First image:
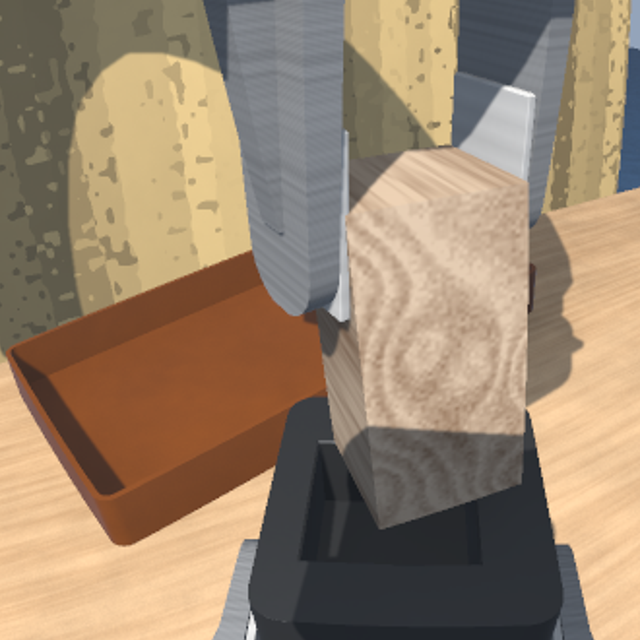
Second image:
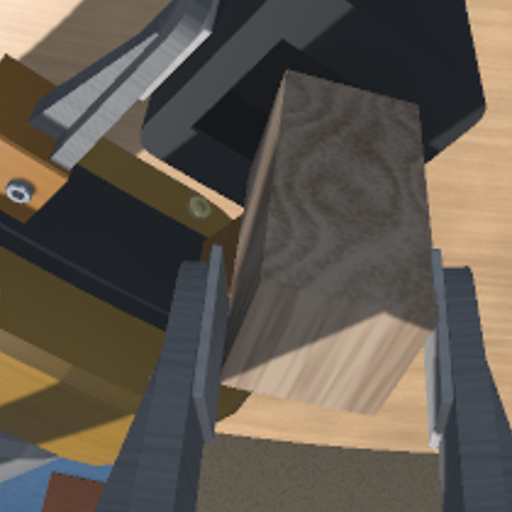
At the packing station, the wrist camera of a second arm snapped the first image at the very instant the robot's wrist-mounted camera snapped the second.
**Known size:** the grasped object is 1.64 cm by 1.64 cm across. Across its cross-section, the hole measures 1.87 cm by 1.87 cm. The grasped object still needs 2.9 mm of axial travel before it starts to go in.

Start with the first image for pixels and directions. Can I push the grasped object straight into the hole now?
Not yet. Swing the grasped object's back end 4° right and 4° to the near side, pivoting on its tip. Turn it 22° clockwise, as seen from its back end. Shift the grasped object 3.5 mm left and 3.0 mm to the near side. Then push it straight in.
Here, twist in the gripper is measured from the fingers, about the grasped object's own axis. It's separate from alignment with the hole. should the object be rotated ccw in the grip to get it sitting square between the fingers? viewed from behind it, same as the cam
yes
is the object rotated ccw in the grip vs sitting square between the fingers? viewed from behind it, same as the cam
no
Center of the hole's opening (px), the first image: (392, 498)
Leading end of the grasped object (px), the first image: (423, 462)
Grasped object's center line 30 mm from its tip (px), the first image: (407, 211)
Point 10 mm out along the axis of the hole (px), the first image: (392, 433)
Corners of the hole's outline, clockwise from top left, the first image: (319, 441), (470, 444), (479, 563), (300, 559)
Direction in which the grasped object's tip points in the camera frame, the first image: [0.07, 0.91, 0.40]
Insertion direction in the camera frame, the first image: [0.01, 0.88, 0.47]
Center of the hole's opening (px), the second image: (295, 123)
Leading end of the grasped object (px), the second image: (331, 139)
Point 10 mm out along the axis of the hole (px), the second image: (291, 180)
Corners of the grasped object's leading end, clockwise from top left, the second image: (286, 69), (418, 104), (372, 201), (250, 170)
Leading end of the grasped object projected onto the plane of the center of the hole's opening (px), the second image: (332, 123)
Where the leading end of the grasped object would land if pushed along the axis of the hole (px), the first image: (422, 480)
